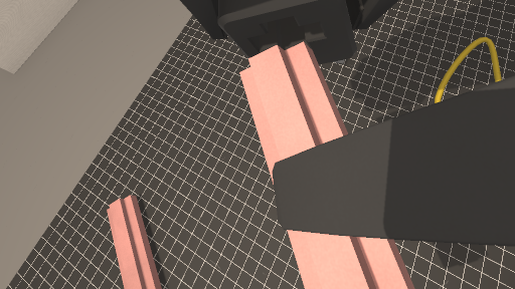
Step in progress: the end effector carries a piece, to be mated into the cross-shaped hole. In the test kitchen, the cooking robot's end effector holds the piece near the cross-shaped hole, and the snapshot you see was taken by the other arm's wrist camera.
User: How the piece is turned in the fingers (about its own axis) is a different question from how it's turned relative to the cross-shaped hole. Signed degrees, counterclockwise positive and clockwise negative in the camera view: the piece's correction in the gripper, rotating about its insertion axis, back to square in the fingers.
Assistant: -6°

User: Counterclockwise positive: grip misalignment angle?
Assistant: +6°

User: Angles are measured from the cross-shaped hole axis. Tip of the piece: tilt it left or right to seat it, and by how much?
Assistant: Right by 14°

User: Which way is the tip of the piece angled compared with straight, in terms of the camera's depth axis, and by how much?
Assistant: Toward the camera, 5°

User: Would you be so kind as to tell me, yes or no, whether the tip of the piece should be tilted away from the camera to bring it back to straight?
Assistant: Yes

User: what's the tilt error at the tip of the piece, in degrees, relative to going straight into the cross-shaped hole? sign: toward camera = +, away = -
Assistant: +5°

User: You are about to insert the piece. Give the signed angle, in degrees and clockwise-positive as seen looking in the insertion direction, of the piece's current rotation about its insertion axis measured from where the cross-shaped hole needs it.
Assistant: -6°

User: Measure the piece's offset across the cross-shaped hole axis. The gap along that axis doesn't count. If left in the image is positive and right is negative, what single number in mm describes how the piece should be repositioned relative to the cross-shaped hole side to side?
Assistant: -6 mm

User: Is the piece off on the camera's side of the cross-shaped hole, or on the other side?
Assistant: the other side
